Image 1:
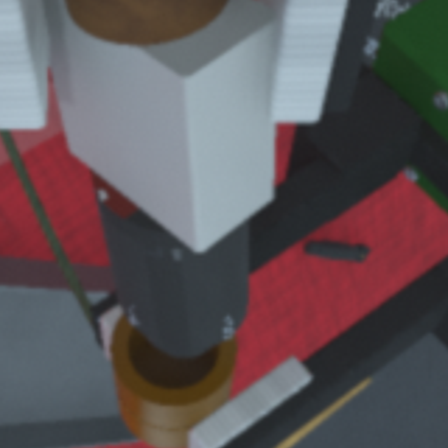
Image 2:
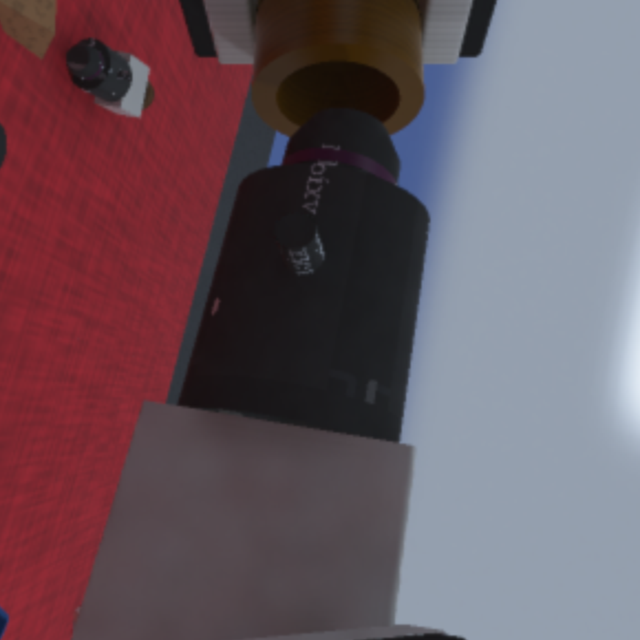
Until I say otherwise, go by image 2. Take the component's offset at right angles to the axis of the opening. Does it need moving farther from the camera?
Yes.
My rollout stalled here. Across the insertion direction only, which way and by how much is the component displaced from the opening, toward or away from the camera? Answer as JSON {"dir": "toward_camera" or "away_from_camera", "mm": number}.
{"dir": "toward_camera", "mm": 2.1}
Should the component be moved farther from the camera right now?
Yes
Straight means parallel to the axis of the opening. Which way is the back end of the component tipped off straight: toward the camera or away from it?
The back end is tipped toward the camera.
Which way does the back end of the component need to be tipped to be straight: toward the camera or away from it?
The back end needs to be tipped away from the camera.
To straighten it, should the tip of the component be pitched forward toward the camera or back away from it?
The tip should be pitched forward toward the camera.
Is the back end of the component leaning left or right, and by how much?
Left, 10°
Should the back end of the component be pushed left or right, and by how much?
Right, 10°
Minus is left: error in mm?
1.6 mm
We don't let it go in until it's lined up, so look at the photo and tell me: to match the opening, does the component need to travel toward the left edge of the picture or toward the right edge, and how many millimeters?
Toward the left edge, 1.6 mm
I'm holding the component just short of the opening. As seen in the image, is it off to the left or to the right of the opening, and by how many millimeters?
To the right, 1.6 mm
